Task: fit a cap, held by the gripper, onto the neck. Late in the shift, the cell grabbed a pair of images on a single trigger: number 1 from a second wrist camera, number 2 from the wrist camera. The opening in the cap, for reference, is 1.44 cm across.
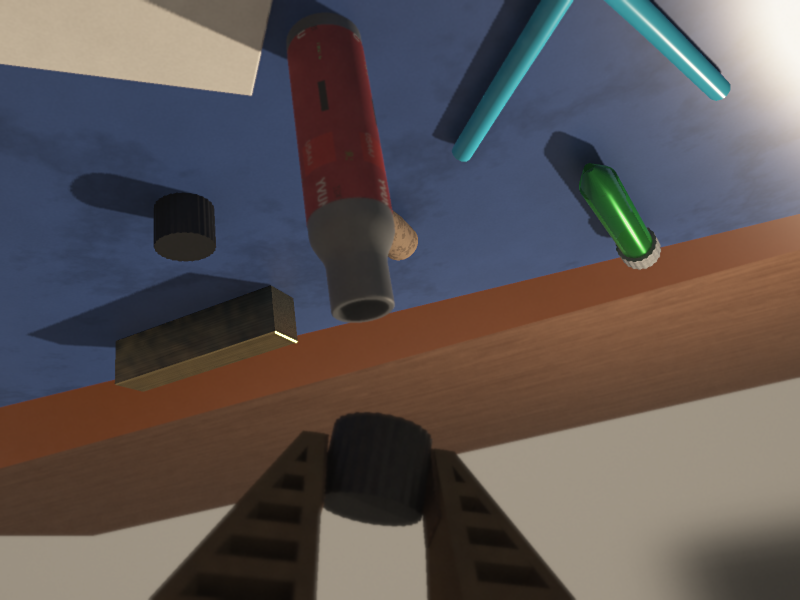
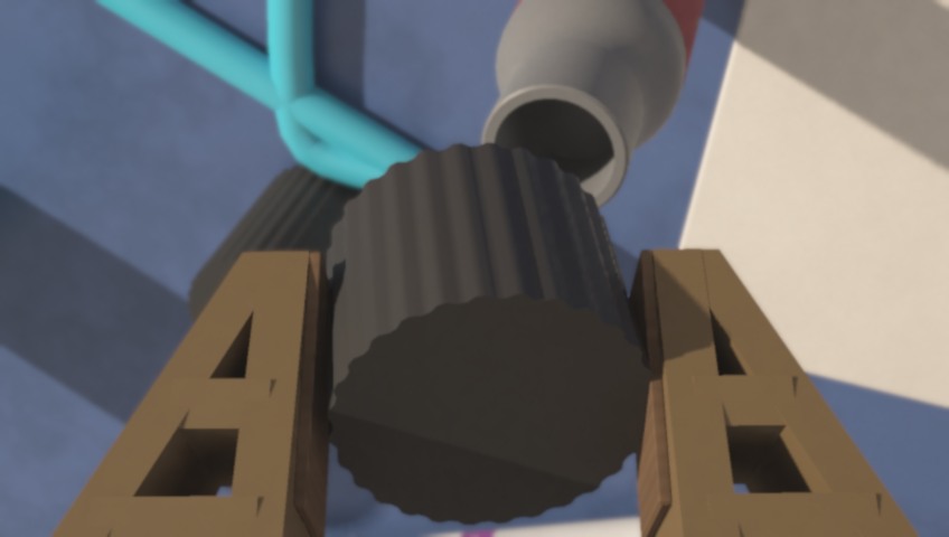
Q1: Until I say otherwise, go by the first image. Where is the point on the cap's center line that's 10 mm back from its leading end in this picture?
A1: (374, 481)

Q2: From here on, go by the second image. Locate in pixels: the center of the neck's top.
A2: (553, 154)

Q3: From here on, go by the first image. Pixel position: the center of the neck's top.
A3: (363, 310)

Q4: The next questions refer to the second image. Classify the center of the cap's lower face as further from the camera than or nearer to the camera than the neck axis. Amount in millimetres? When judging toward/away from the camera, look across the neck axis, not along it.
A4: 4 mm nearer

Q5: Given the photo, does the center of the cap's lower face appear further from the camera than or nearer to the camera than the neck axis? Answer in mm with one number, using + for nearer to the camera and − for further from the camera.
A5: 4

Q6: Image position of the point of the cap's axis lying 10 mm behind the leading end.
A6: (483, 357)

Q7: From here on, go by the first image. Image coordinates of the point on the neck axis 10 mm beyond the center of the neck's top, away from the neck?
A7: (369, 354)

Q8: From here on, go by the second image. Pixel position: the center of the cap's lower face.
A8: (468, 261)

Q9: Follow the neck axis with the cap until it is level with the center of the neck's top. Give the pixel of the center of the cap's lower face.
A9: (540, 109)

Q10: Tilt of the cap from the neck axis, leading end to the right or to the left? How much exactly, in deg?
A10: 21 deg left

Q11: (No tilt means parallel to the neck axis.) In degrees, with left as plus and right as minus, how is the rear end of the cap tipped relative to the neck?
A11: -21°

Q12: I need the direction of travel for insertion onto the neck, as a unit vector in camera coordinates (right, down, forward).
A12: [0.24, -0.53, 0.81]

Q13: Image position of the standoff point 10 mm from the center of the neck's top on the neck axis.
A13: (530, 209)

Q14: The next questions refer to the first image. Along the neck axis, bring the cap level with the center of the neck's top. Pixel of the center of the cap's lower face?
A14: (365, 318)

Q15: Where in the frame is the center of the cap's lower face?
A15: (382, 433)
